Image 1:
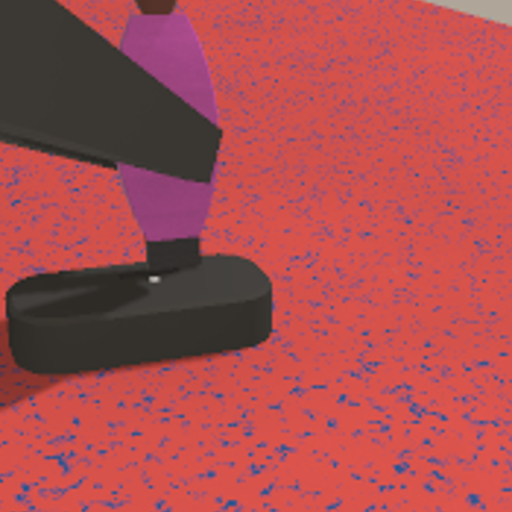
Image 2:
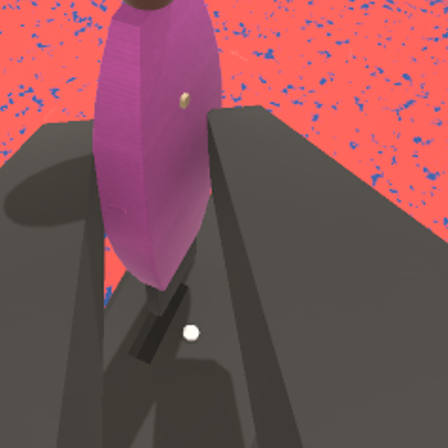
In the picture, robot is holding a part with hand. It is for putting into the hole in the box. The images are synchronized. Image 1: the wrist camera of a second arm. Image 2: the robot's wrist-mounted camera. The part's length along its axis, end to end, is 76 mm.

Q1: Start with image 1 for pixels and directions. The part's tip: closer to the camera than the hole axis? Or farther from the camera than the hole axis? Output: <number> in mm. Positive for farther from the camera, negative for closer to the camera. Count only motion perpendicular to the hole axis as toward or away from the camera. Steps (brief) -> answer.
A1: Image 1: tip at (174, 267), hole at (149, 272)
Image 2: tip at (173, 282), hole at (159, 319)
Let g be the gap along the axis, d the offset away from image 1's camera, and s the offset to the right in image 1
s ≈ 5.0 mm
In image 1 it looks 0.9 mm out along the axis: 0.93 g + 0.38 d = 0.9
In image 2 it looks 1.2 mm across the axis (right is positive): -0.85 d + 0.52 s = 1.2
Solving: g = 0.3 mm, d = 1.6 mm
Answer: 1.6
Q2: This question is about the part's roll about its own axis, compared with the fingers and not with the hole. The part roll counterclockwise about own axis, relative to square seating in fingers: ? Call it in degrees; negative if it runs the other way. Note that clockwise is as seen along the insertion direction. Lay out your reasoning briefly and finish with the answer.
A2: Across its tip, its midline runs from (149, 270) to (199, 264)
Square in the fingers, that would run from (155, 272) to (193, 261)
So it's rolled about 31° clockwise
Answer: -31
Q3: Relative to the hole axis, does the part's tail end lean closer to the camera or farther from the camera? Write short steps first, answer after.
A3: If it were straight, the part would be seen about 68° from end-on
It's seen about 75° from end-on
Its tail end leans 75 - 68 = 7° farther from the camera, so its tip points closer to the camera
Answer: farther
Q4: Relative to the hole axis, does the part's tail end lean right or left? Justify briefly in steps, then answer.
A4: Tip at (174, 267)
50 mm back along its center line: (156, 3)
If it were straight, that would be at (167, 6)
The difference has a component of 10.8 px left
At about 5.53 px/mm, that's 10.8 / 5.53 = 2.0 mm
Its tail end leans asin(2.0 / 50) = 2° that way, so its tip points right
Answer: left
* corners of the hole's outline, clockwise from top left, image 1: (117, 273), (176, 266), (180, 271), (120, 279)
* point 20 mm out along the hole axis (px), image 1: (145, 173)
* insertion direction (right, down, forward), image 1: [-0.01, 0.92, 0.39]
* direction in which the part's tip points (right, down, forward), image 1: [0.04, 0.96, 0.28]
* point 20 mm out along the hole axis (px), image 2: (171, 224)
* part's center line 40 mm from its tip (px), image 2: (154, 53)
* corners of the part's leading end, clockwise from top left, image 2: (184, 250), (195, 255), (161, 316), (149, 311)
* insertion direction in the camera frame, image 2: [-0.06, 0.75, 0.66]
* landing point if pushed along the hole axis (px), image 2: (173, 284)
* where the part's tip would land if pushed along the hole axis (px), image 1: (174, 268)
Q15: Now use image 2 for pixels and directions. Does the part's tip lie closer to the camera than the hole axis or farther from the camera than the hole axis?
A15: farther
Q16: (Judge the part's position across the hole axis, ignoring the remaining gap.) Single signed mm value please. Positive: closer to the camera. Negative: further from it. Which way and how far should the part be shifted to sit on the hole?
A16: 5.2
